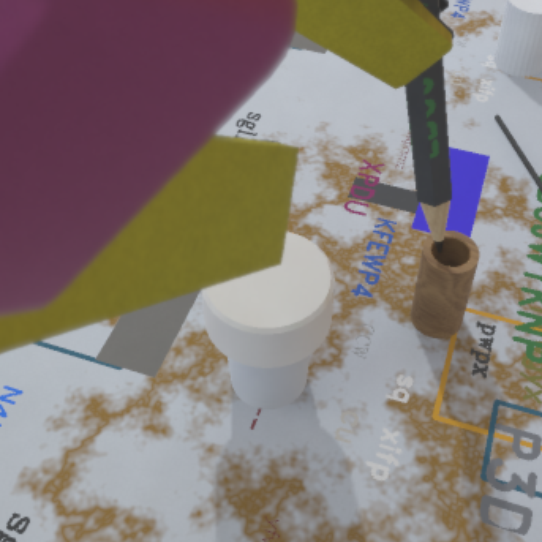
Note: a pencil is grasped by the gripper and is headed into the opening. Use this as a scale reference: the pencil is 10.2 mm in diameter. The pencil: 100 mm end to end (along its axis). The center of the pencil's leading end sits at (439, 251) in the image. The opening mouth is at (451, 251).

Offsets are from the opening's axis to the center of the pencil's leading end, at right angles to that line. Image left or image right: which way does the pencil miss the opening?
Image left
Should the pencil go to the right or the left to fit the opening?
It should go to the right.
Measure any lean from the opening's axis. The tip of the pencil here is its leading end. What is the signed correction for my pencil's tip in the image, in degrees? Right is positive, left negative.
-11°
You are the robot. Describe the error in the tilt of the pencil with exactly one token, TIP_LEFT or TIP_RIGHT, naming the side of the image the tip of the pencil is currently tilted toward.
TIP_RIGHT
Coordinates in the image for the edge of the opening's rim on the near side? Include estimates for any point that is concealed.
(448, 265)
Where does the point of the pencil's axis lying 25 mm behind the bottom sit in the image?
(433, 184)
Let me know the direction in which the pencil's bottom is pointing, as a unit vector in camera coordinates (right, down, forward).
[0.16, 0.73, 0.66]
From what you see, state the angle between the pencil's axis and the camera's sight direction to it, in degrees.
43
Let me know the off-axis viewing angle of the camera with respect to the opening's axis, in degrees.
42
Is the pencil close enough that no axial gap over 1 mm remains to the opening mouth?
yes
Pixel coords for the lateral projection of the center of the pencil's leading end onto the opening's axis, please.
(451, 250)
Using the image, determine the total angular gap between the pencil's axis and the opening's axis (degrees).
11
